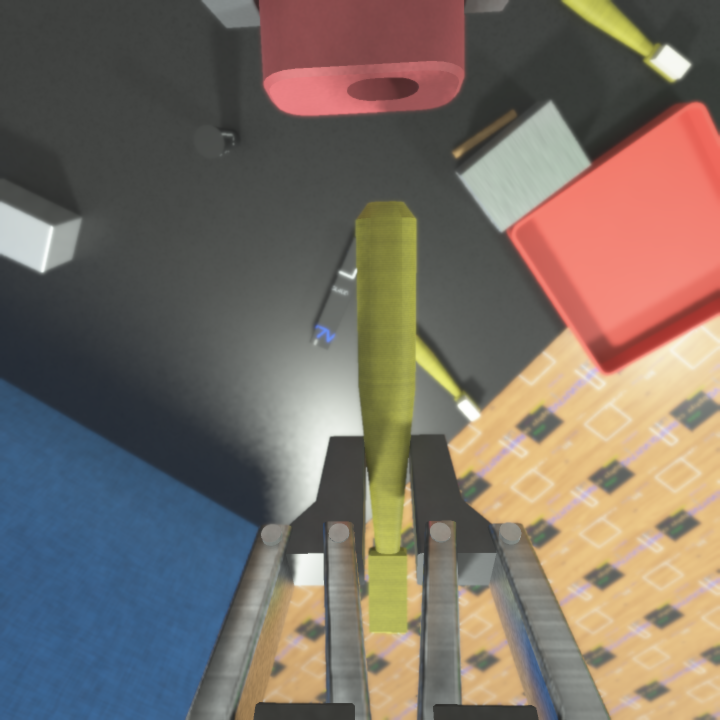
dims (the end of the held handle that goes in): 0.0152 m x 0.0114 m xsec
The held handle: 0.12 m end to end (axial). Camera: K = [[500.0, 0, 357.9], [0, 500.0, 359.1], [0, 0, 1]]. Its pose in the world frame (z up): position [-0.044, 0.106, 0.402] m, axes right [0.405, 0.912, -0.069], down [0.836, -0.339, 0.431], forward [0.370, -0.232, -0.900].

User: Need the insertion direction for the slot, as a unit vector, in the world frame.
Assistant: [-0.89, 0.34, -0.31]
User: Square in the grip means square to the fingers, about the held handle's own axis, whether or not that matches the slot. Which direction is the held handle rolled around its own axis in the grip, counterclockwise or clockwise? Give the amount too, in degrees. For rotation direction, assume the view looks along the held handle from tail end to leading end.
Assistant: 0°
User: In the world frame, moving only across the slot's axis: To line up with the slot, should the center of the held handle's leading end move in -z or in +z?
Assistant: +z
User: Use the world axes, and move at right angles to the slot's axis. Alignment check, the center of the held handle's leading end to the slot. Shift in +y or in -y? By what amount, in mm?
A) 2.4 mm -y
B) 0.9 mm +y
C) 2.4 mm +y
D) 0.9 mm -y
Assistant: B
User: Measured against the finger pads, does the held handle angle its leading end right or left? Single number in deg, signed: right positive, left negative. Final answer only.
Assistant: +1
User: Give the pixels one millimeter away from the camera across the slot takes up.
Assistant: 1.8
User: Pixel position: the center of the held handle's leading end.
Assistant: (385, 203)
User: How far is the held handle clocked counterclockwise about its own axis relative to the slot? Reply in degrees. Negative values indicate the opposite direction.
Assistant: 0
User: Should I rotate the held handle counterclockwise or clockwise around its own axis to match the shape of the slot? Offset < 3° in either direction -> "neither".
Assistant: neither
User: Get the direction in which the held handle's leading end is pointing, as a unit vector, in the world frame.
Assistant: [-0.89, 0.36, -0.26]
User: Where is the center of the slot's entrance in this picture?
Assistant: (382, 89)
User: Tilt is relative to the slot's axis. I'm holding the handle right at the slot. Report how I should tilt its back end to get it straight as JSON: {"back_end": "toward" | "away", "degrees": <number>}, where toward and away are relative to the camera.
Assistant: {"back_end": "toward", "degrees": 3}
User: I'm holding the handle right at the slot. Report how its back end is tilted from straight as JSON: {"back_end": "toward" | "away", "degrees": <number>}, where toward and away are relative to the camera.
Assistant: {"back_end": "away", "degrees": 3}
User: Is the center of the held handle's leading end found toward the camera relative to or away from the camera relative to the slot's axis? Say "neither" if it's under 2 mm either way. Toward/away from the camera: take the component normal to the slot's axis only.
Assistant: Away
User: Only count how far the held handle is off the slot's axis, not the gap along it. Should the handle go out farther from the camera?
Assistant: No
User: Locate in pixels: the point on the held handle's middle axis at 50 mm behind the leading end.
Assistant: (386, 398)
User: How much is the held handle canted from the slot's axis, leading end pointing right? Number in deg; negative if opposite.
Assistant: +1
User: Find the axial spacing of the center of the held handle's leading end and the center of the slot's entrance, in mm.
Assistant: 23.9 mm
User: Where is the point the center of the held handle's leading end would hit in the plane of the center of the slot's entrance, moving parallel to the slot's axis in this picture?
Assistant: (383, 101)
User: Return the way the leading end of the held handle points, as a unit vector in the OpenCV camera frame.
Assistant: [-0.02, -0.98, -0.18]
